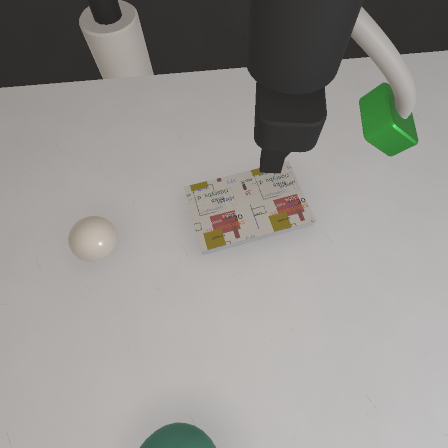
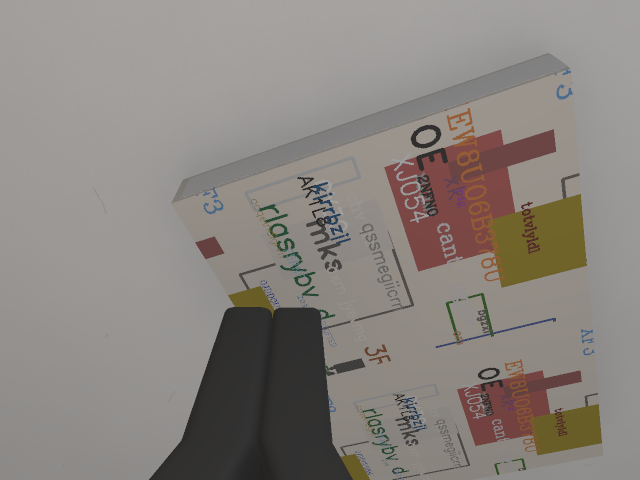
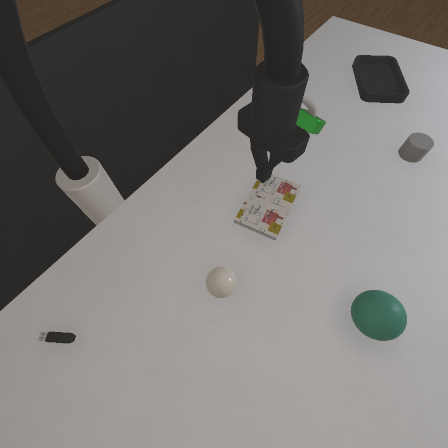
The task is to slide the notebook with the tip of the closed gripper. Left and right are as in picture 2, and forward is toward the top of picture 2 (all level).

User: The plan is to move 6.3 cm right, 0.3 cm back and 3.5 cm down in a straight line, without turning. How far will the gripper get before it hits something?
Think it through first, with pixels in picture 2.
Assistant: Path of the gripper's tip: (275, 349) to (522, 260)
Height above the table: 3.0 cm to -0.5 cm
After 4.0 cm, a finger hits the notebook at (402, 255).
Answer: About 4.0 cm
